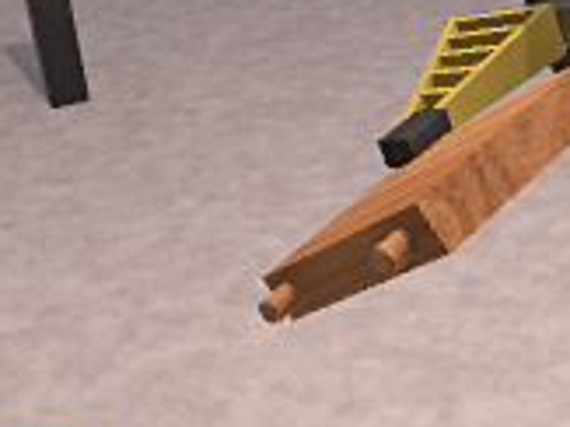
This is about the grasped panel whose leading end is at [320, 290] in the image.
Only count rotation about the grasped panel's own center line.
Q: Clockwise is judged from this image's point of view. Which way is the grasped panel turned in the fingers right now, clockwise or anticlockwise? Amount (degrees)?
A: 18° anticlockwise

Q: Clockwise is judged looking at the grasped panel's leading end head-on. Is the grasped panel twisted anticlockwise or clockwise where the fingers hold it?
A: anticlockwise

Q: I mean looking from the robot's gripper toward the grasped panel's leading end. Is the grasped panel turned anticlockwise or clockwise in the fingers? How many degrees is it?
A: 18° clockwise
